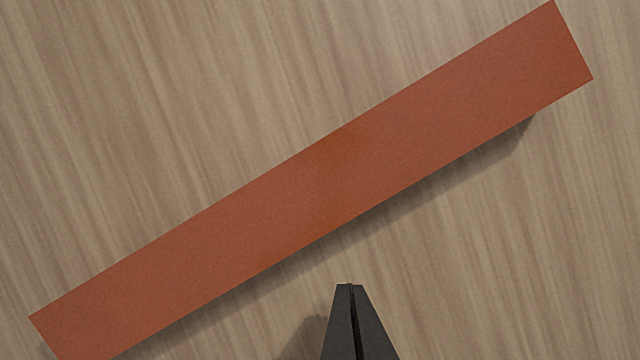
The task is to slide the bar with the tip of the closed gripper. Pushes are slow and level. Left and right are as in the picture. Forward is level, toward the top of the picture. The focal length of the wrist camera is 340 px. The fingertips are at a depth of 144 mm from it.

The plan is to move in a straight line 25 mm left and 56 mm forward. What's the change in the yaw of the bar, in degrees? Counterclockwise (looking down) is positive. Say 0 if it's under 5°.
14
